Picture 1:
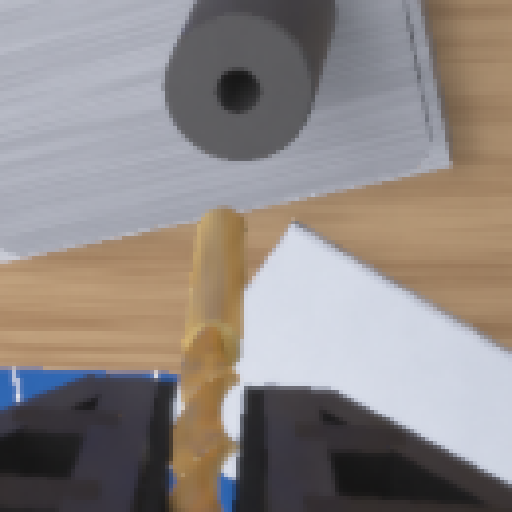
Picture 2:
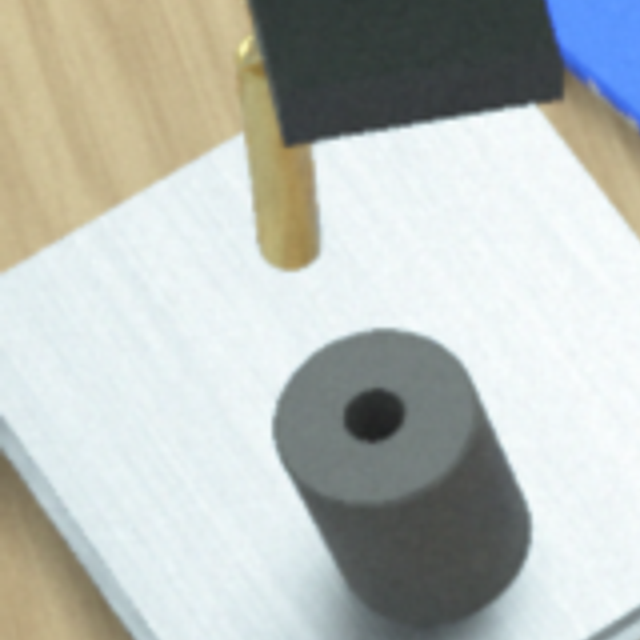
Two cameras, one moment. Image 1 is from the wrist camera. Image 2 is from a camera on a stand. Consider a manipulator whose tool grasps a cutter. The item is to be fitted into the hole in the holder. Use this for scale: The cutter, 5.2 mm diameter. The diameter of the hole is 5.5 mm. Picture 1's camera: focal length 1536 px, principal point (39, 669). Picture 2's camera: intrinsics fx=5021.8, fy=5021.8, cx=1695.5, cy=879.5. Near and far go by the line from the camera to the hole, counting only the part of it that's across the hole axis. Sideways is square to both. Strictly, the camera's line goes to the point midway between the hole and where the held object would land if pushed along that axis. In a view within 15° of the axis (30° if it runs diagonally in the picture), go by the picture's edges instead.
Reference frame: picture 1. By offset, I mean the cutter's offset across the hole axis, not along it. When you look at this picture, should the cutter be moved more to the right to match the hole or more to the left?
left
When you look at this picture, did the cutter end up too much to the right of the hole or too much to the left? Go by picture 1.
right
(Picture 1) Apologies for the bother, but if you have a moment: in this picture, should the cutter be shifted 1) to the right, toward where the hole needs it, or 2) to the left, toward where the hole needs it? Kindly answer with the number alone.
2
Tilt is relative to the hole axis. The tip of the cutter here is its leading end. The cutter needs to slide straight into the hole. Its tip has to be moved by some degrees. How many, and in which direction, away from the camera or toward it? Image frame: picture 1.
12 degrees, toward the camera.
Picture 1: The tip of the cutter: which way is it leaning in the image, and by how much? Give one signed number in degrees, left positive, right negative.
4°
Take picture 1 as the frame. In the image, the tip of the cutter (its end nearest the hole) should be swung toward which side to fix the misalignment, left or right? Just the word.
right
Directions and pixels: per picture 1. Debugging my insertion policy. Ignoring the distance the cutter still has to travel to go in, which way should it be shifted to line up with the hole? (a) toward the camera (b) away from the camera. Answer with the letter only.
b
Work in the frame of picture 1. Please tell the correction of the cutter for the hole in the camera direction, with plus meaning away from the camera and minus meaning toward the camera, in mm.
+1 mm
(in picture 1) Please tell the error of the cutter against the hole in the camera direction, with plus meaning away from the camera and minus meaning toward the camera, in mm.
-1 mm
